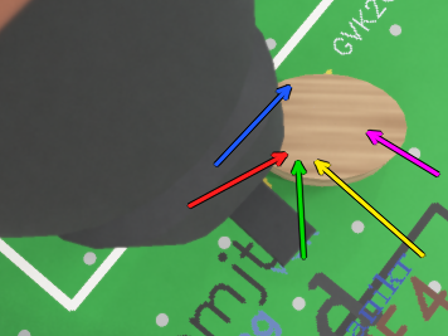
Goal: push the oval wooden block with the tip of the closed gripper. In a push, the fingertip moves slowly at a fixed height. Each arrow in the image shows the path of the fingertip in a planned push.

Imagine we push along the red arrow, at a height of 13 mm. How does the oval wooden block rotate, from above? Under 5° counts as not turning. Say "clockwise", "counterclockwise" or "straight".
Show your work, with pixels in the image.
The push goes from (189, 205) to (284, 154).
In the image, it goes mostly right.
The center of mass is at (323, 132).
The push's line passes through the center of mass.
Pushing right, through the center of mass, slides it with almost no turn.
Answer: straight
